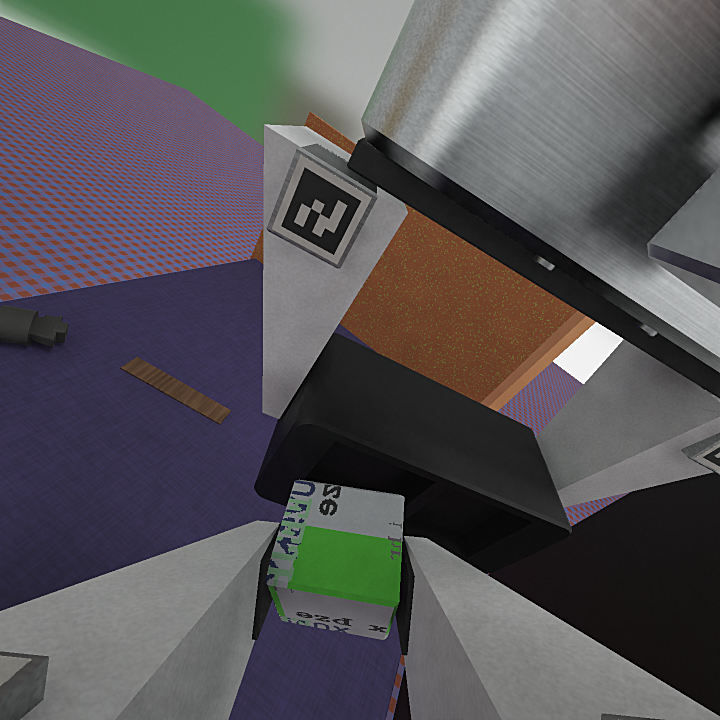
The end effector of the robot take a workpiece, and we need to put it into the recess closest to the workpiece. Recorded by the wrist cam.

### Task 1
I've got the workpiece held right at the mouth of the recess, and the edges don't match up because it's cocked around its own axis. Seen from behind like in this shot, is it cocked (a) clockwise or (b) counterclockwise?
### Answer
b

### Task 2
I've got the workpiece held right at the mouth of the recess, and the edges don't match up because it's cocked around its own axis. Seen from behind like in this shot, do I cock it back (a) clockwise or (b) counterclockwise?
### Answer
a

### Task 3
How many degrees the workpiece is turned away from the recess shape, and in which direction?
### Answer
26° counterclockwise

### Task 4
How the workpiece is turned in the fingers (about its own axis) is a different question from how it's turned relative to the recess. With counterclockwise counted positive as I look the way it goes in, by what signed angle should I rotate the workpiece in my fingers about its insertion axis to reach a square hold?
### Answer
-3°

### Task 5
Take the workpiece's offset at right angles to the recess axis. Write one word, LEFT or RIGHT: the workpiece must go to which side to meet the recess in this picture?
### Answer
RIGHT

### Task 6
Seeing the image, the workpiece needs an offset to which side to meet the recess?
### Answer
The right

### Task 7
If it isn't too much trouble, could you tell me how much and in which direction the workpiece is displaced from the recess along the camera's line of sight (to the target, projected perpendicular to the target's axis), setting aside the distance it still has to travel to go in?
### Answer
2 mm toward the camera

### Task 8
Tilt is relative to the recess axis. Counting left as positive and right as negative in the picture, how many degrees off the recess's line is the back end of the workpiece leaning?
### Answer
3°

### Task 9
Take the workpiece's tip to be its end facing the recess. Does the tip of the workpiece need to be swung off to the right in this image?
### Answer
No.

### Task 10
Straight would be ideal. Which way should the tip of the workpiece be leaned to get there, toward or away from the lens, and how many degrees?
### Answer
Away from the lens, 2°

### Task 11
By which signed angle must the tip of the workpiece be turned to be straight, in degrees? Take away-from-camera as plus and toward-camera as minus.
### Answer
+2°

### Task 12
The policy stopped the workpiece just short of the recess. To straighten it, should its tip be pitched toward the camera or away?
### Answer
Its tip should be pitched away from the camera.
